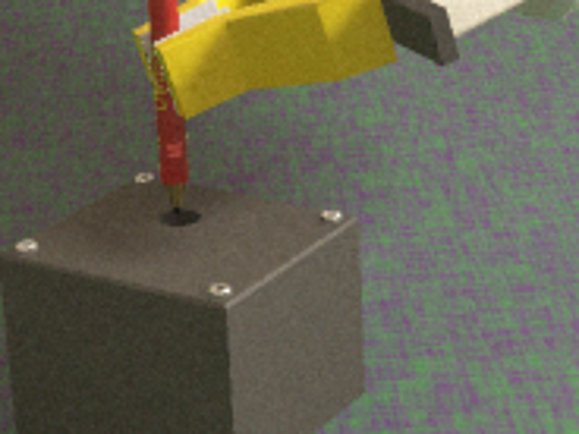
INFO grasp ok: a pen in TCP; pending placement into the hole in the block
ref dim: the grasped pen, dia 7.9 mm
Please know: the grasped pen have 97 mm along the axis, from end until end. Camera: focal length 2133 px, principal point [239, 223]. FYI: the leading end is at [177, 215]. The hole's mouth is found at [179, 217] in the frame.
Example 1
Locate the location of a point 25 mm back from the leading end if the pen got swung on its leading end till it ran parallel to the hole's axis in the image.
[171, 129]
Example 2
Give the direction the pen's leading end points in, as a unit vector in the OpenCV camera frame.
[0.05, 0.92, 0.38]
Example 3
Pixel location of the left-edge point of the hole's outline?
[158, 219]
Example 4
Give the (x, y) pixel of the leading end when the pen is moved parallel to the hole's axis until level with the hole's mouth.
[177, 215]
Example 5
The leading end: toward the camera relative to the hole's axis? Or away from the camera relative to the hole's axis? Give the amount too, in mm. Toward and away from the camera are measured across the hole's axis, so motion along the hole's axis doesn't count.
Hard to tell from this view: probably between 2.0 mm toward and 8.0 mm away. A closer look or another angle would help.
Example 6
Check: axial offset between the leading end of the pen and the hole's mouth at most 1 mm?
Yes
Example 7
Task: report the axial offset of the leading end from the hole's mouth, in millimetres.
0.2
